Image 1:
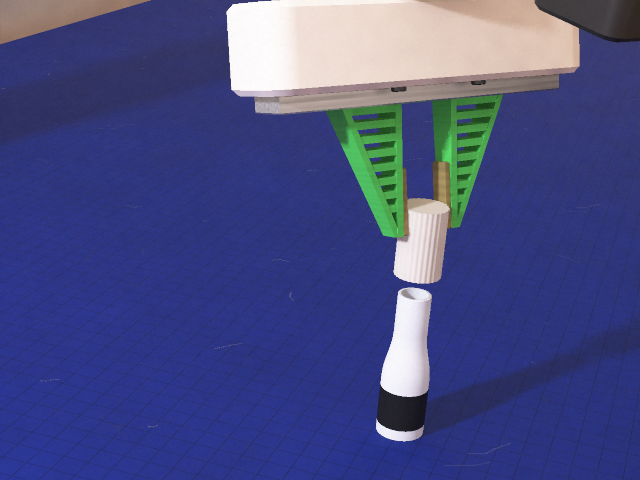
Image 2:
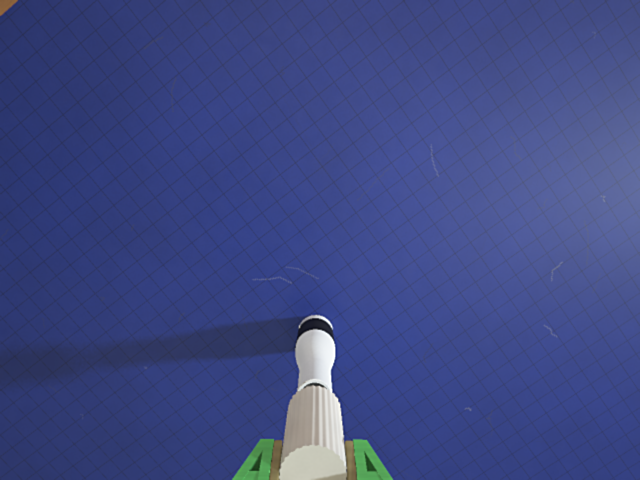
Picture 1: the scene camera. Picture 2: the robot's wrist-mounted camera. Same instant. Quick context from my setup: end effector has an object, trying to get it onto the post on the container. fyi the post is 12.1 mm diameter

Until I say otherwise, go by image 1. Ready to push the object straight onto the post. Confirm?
Yes. It's lined up and straight, so slide it straight on.
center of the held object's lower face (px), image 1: [417, 274]
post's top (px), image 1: [415, 294]
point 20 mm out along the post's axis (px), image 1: [421, 241]
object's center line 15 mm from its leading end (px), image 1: [421, 234]
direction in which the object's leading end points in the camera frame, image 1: [-0.08, 0.93, 0.35]
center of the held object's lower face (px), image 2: [314, 410]
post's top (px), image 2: [314, 395]
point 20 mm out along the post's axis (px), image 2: [314, 437]
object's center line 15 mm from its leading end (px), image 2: [313, 444]
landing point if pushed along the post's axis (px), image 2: [314, 396]
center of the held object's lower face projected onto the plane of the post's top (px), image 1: [415, 293]
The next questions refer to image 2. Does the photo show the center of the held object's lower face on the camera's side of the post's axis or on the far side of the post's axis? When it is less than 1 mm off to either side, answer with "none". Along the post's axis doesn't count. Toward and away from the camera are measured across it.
none
